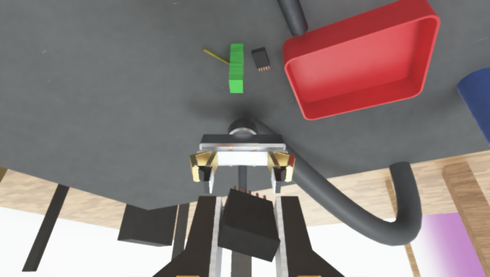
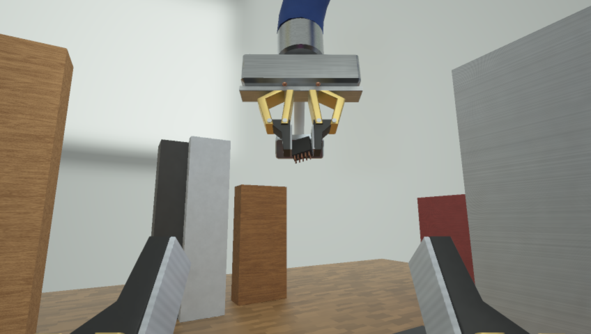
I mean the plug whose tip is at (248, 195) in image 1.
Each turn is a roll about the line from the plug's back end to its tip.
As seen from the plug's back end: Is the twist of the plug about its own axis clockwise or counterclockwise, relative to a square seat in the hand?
clockwise
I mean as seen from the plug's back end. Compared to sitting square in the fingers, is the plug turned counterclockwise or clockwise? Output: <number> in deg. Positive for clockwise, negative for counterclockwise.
19
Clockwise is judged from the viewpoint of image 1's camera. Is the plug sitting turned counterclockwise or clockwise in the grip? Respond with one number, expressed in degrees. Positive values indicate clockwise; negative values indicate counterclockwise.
19
